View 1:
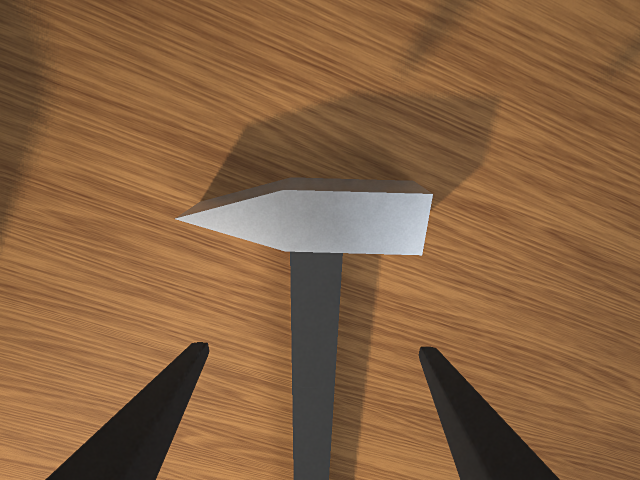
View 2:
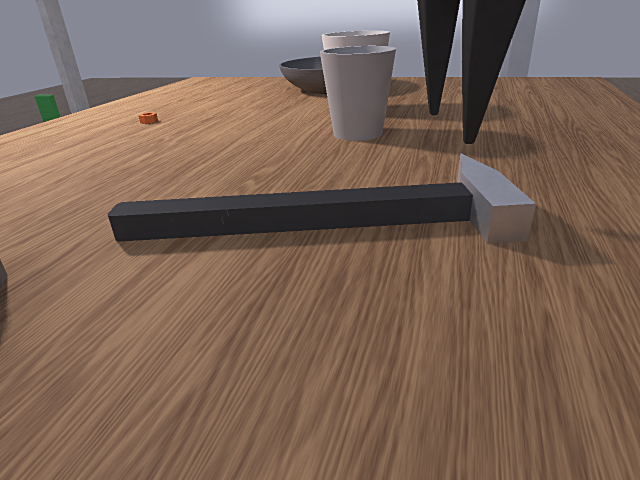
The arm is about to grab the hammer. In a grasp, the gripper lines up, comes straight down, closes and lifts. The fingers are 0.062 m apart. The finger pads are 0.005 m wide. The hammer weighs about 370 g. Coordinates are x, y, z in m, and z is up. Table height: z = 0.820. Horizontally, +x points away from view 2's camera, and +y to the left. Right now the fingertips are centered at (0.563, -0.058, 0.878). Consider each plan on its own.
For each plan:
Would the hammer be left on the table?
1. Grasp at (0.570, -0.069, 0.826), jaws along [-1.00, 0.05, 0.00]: No.
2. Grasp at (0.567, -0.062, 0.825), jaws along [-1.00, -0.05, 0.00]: No.
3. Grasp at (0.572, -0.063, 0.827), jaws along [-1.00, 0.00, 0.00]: No.
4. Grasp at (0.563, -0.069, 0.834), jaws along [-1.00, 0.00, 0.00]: No.
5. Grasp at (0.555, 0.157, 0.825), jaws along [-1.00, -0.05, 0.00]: Yes.
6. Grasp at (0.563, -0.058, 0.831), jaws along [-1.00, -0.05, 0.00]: No.
